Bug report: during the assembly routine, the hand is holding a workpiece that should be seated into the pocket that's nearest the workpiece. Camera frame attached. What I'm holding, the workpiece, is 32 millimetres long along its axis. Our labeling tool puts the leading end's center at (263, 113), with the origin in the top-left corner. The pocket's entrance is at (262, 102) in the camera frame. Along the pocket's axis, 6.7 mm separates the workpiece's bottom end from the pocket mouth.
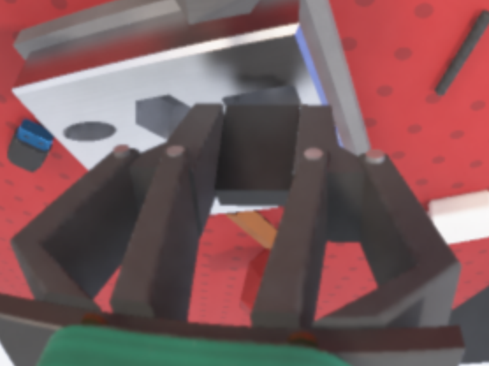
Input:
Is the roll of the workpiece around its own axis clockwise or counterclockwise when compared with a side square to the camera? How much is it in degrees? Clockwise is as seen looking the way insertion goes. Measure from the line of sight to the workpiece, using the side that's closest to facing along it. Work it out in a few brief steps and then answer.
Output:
Across its leading end, its midline runs from (227, 113) to (300, 113)
Square to the camera, that would run from (227, 110) to (299, 116)
So it's rolled about 8° counterclockwise
Answer: 8 degrees counterclockwise

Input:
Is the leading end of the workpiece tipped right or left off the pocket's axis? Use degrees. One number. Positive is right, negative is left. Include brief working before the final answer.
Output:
Leading end at (263, 113)
30 mm back along its center line: (257, 192)
If it were straight, that would be at (257, 192)
The difference has a component of 0.0 px right
At about 3.37 px/mm, that's 0.0 / 3.37 = 0.0 mm
Its rear end leans asin(0.0 / 30) = 0° that way
Answer: 0

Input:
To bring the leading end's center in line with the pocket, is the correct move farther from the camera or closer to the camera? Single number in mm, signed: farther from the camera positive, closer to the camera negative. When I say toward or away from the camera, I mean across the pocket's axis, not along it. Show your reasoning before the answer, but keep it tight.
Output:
Leading end at (263, 113), pocket at (262, 102)
Gap along the axis ≈ 6.7 mm
Pushed straight in, it lands at (264, 98)
Its miss has a component of 4.3 px closer to the camera
Scale that way ≈ 1.88 px/mm
Offset = 4.3 / 1.88 = 2.3 mm
Answer: 2.3

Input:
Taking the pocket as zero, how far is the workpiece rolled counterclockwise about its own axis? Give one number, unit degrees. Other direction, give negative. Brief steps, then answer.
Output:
Across its leading end, its midline runs from (227, 113) to (300, 113)
Matched to the pocket, that would run from (229, 119) to (298, 108)
So it's rolled about 14° clockwise
Answer: -14

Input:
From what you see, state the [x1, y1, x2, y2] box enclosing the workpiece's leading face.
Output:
[225, 104, 300, 123]

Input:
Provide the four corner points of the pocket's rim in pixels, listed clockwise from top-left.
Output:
(219, 97), (294, 84), (304, 107), (232, 119)

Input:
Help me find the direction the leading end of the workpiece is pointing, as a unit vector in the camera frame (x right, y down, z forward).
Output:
[-0.01, -0.76, 0.64]

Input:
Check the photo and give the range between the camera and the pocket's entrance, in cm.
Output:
17.0 cm

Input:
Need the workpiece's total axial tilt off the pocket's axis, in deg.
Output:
0
